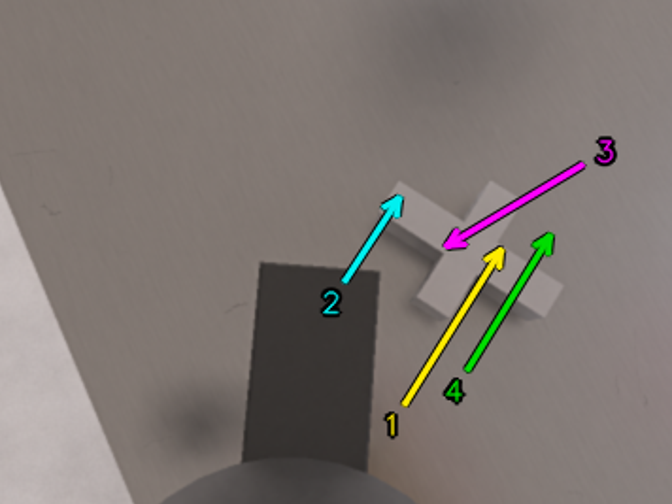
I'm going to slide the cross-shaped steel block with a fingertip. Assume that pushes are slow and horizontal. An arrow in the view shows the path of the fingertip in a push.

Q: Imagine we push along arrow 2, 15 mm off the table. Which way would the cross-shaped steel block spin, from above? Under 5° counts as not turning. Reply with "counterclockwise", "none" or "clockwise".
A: clockwise
